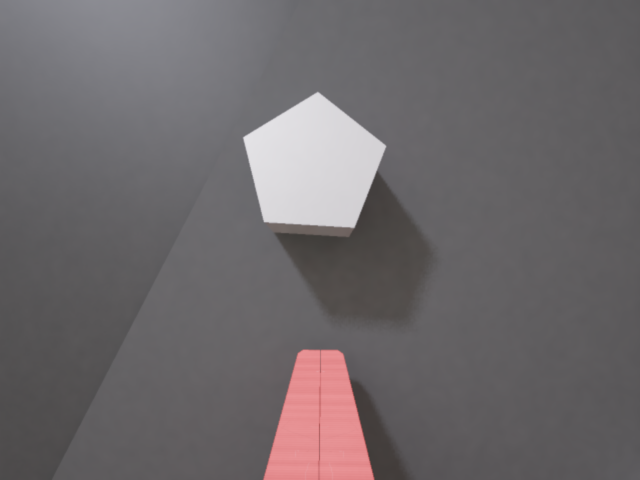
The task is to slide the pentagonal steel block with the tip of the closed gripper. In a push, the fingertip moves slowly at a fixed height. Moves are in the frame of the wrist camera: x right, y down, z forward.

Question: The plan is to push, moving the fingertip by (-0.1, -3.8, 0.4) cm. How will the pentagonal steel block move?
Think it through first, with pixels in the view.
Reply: The push goes from (320, 359) to (316, 219).
In the view, it goes mostly up.
The center of mass is at (313, 174). Projected to the push's height, it's at (314, 179).
The push's line passes through the center of mass.
Pushing up, through the center of mass, slides it with almost no turn.
Answer: It slides along with almost no turn.
